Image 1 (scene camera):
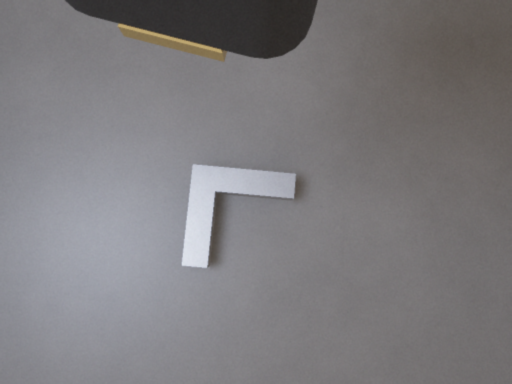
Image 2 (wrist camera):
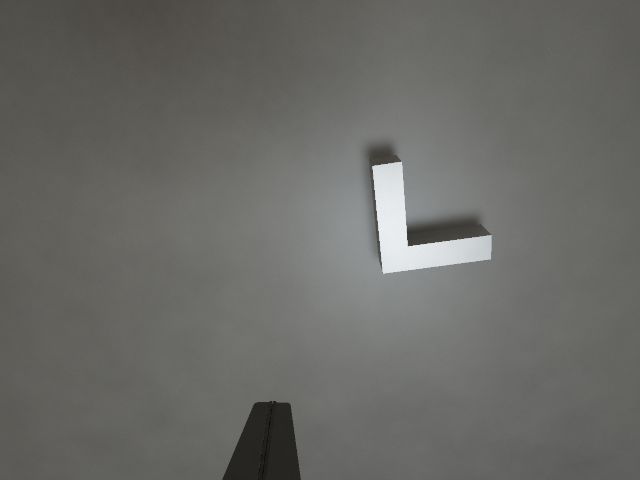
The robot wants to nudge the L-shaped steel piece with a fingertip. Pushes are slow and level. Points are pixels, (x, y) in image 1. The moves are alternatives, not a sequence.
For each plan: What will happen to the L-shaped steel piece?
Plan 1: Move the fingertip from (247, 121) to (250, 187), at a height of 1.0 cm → It slides, and turns clockwise by about 15° (seen from above).
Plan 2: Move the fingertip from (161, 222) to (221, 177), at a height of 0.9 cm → It slides, and turns clockwise by about 15° (seen from above).
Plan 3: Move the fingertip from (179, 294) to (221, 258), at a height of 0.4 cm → It slides, and turns counterclockwise by about 10° (seen from above).
